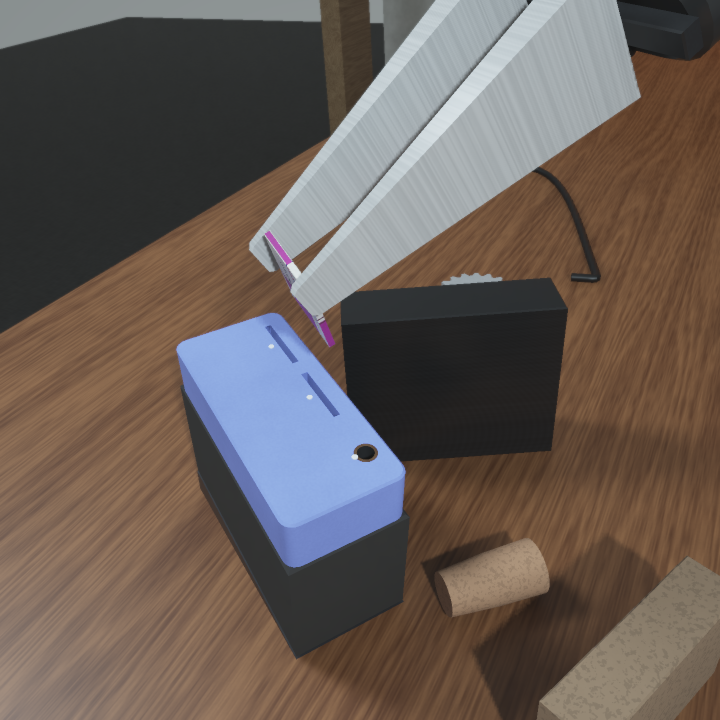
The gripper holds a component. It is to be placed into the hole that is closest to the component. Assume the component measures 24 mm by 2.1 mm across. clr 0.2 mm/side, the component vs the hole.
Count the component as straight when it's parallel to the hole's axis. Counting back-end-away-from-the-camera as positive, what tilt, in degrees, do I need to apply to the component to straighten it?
20 degrees
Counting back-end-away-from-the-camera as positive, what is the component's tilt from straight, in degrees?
-20 degrees
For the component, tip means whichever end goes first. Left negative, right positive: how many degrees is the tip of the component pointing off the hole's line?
12°
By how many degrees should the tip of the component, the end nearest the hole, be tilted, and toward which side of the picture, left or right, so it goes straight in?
12° to the left
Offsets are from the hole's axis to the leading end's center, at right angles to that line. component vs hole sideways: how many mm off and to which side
1 mm, left
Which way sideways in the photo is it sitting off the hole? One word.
left
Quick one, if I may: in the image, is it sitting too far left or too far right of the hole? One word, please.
left
